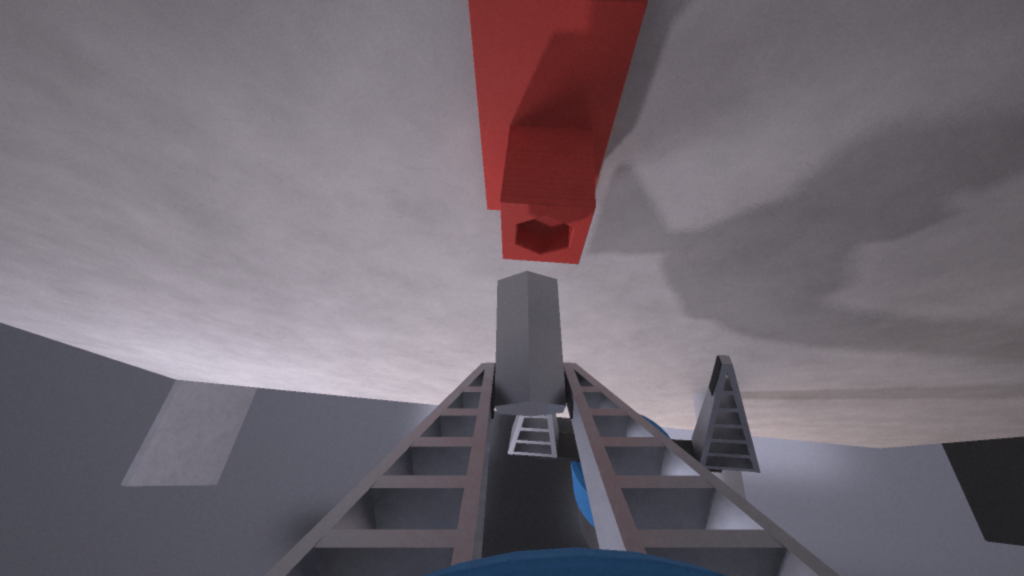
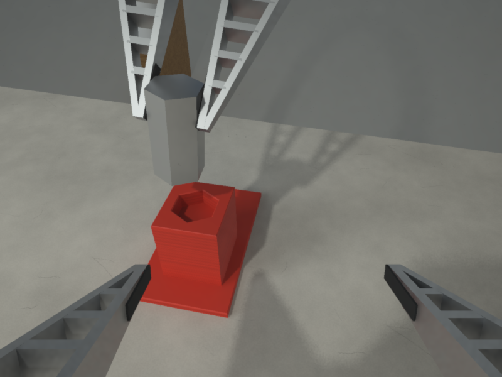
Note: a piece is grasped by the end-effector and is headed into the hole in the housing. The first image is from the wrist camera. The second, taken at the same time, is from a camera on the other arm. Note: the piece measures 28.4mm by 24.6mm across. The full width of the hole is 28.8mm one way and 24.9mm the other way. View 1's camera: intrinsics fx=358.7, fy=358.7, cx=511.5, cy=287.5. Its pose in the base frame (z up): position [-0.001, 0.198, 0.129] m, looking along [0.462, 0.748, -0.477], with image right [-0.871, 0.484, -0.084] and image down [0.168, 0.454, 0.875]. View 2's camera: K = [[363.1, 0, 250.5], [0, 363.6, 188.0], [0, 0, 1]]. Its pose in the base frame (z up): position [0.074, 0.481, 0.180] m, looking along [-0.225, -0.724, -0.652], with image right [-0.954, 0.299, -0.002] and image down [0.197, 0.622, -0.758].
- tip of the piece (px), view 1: (527, 288)
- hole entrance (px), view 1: (543, 236)
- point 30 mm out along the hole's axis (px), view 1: (540, 294)
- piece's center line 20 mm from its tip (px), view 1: (528, 331)
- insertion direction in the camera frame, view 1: [0.08, -0.88, 0.48]
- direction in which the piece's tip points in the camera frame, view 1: [0.00, -0.88, 0.48]
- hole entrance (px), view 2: (195, 205)
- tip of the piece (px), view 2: (179, 169)
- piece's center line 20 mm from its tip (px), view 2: (178, 139)
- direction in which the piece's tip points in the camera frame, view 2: [-0.08, 0.75, 0.66]
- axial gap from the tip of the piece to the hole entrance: 26.9 mm
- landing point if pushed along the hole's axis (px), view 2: (185, 204)
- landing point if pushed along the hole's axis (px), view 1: (531, 237)

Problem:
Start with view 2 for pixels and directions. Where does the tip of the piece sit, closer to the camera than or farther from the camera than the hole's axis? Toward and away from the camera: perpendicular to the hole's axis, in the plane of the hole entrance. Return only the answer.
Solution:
farther

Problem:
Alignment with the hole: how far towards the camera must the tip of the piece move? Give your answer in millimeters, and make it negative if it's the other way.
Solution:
1.4

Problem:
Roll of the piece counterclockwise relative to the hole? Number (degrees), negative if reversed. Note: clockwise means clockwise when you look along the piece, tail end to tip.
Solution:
3

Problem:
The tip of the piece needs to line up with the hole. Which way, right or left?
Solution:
right

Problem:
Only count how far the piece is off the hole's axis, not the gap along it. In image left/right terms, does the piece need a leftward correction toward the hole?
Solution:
No

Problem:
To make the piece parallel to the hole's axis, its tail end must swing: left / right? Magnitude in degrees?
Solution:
4° left

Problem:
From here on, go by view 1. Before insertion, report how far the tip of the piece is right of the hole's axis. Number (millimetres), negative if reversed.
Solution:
-5.7

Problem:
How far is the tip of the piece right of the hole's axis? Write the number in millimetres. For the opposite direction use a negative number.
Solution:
-5.7
